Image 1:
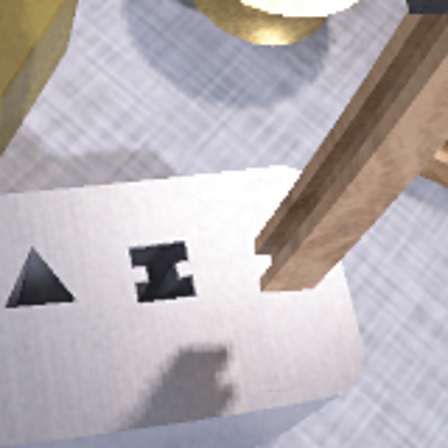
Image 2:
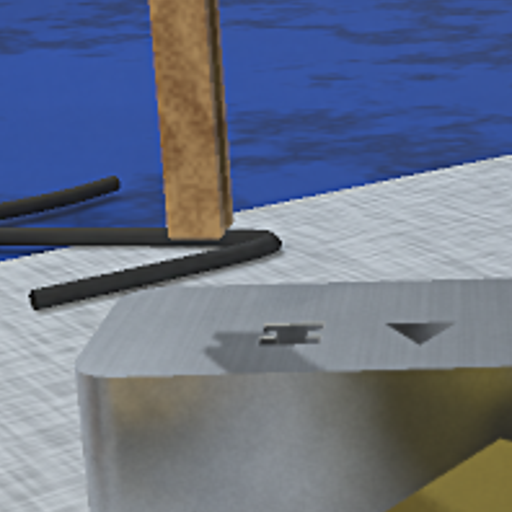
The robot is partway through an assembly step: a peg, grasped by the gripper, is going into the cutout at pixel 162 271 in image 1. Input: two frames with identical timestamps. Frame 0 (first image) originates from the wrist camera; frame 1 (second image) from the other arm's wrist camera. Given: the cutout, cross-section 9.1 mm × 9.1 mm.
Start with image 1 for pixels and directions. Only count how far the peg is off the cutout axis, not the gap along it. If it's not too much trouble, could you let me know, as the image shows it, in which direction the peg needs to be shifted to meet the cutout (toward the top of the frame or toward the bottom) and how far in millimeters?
Toward the top of the frame, 5.7 mm
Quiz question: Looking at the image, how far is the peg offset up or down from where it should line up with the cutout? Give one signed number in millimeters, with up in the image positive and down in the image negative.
-5.7 mm
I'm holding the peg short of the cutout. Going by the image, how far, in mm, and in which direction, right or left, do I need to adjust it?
14.4 mm, left
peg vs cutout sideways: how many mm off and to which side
14.4 mm, right
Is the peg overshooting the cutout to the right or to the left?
right
